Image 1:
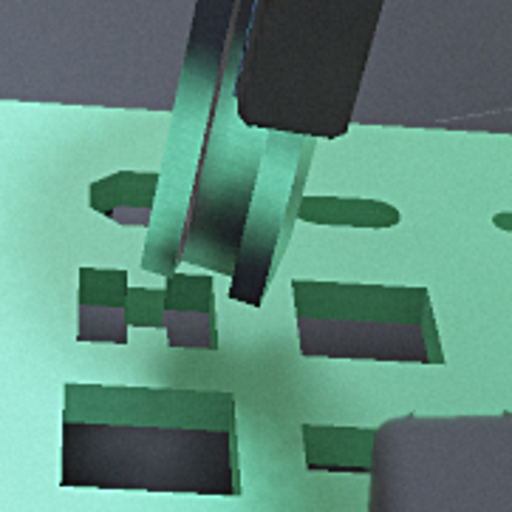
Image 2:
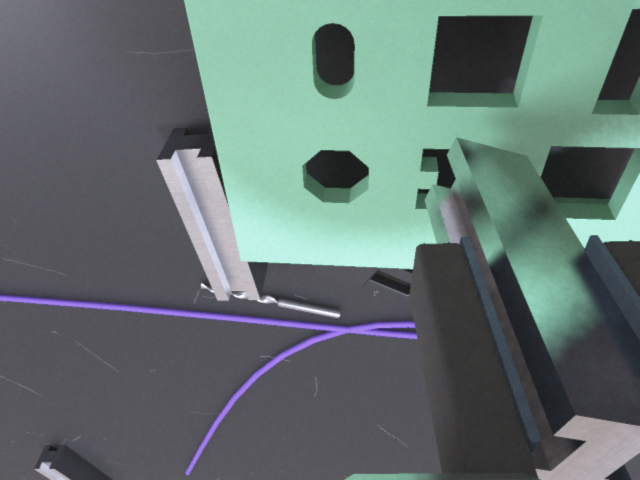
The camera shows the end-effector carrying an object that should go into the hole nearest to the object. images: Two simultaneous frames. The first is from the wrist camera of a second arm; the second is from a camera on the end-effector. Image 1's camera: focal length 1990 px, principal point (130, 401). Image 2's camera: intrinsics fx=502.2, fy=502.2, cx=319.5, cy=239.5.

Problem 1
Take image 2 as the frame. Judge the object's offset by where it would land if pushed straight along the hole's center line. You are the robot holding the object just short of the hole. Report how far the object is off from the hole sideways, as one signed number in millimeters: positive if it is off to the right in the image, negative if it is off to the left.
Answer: +3 mm

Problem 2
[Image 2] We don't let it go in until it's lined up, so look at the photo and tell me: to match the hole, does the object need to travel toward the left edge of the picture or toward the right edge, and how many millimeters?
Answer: Toward the left edge, 3 mm

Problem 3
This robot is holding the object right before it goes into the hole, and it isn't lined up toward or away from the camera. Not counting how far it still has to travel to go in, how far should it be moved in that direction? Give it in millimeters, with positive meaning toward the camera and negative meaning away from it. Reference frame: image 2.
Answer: -7 mm

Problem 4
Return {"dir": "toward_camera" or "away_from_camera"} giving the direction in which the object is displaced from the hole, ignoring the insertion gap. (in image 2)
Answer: {"dir": "toward_camera"}

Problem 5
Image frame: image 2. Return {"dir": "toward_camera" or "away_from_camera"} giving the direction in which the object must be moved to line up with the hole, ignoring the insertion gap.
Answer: {"dir": "away_from_camera"}

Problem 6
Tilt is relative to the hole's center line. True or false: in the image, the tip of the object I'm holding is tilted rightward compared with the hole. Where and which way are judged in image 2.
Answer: False

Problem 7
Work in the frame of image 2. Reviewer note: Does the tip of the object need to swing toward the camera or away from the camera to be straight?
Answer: The tip needs to swing 3° toward the camera.

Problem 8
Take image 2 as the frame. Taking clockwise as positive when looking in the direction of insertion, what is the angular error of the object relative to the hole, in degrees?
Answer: 17°

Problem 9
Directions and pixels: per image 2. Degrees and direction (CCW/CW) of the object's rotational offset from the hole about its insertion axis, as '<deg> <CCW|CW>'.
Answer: 17 CW

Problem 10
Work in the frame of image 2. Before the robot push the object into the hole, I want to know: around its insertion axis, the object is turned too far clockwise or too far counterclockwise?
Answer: Too far clockwise

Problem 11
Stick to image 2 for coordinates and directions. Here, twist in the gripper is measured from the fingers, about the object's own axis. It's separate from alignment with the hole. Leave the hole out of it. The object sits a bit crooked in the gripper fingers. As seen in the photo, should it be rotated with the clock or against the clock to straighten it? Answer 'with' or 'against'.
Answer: against
